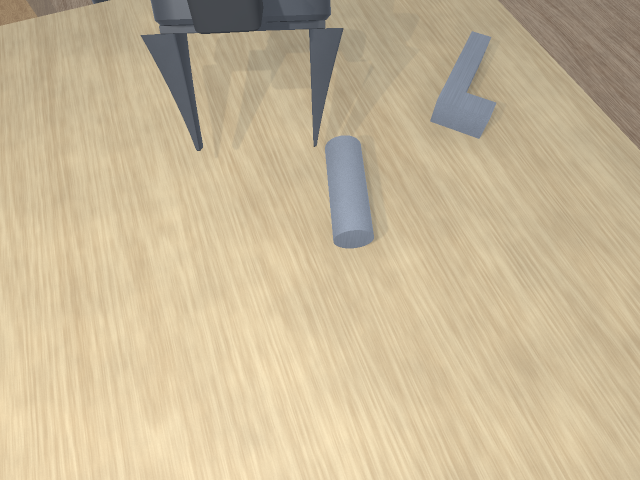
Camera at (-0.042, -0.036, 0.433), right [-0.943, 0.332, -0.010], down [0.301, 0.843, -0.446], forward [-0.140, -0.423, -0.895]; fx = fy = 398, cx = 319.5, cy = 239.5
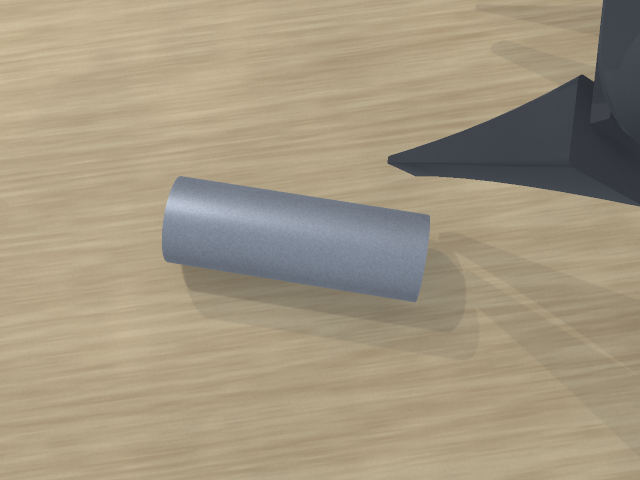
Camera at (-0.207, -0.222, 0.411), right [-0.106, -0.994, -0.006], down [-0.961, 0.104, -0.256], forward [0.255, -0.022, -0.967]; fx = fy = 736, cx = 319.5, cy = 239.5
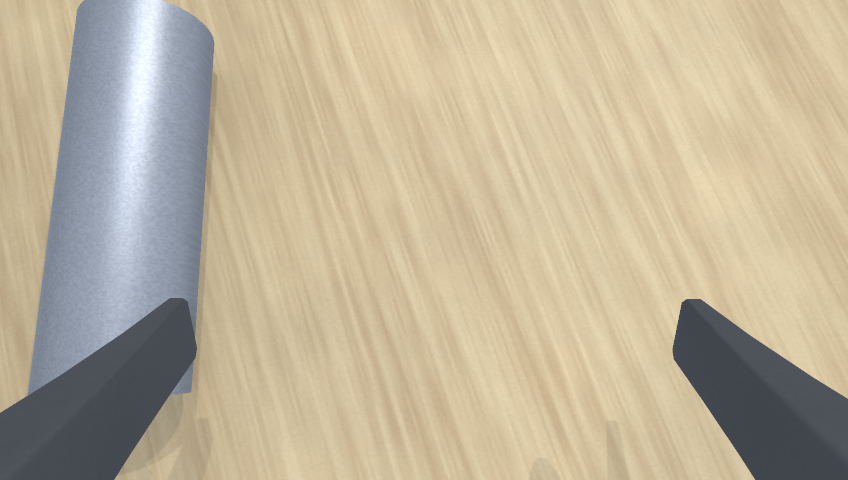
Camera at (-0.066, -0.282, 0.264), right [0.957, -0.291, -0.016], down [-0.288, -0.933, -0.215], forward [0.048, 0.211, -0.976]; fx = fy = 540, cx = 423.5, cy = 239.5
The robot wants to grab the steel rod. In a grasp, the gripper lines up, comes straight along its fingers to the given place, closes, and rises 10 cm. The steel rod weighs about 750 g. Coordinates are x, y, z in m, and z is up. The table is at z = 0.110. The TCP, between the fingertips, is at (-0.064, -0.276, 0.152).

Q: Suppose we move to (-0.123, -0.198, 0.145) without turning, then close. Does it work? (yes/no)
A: no

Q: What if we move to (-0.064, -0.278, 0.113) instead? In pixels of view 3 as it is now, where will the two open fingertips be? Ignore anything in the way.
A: (255, 342) and (617, 343)

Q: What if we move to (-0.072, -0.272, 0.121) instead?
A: (210, 329) and (591, 330)

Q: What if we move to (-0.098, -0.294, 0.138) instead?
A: (87, 452) and (536, 455)

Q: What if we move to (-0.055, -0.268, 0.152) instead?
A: (228, 277) and (704, 277)
